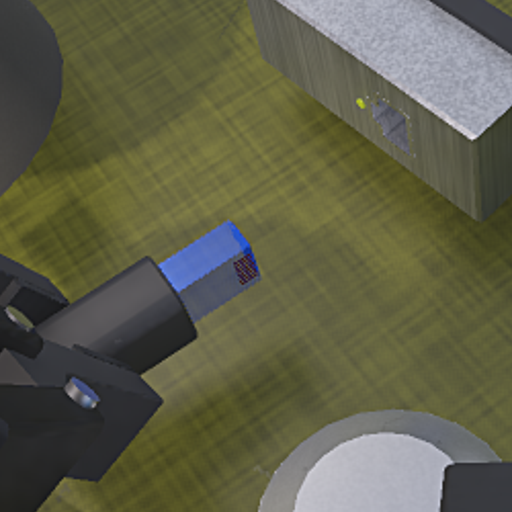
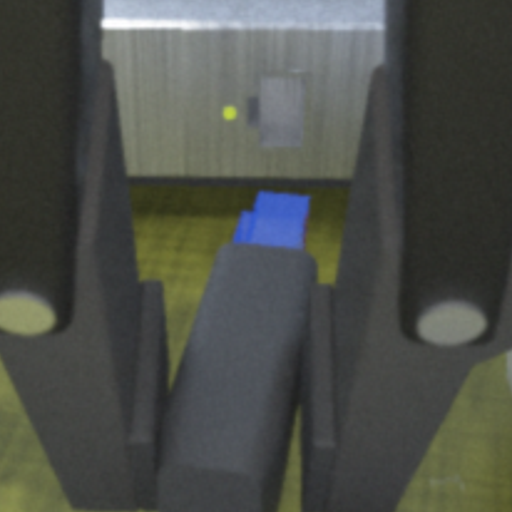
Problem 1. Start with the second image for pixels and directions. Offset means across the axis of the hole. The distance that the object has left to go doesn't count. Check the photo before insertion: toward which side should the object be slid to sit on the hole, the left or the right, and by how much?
The right, 0.6 mm

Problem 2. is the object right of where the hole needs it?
no

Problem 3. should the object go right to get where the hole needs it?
yes

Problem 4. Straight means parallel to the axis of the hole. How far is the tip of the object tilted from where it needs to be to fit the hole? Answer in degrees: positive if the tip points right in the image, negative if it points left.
+9°

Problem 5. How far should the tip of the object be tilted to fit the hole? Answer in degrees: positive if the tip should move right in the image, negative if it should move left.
-9°

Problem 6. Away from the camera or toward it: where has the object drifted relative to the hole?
Toward it

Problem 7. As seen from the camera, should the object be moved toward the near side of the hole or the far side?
far
